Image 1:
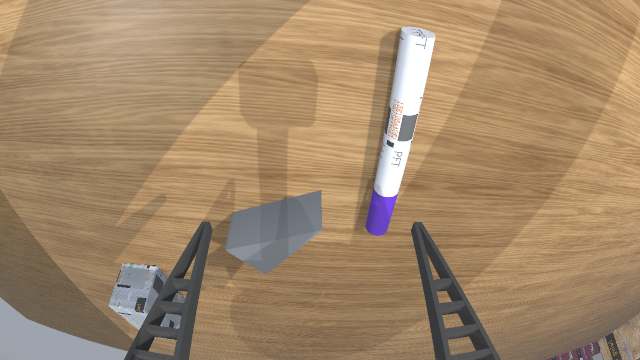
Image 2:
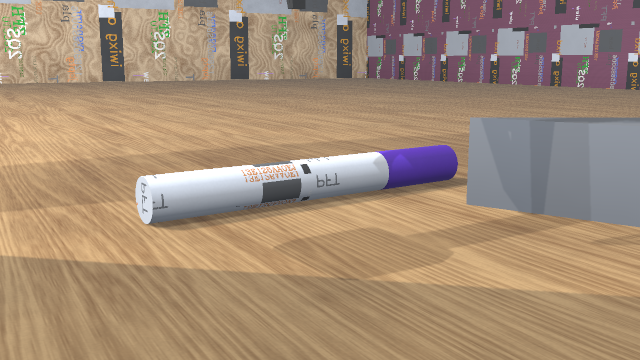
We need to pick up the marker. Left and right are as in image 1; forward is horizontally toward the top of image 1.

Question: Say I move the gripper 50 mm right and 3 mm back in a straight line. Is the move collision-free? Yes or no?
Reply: Yes
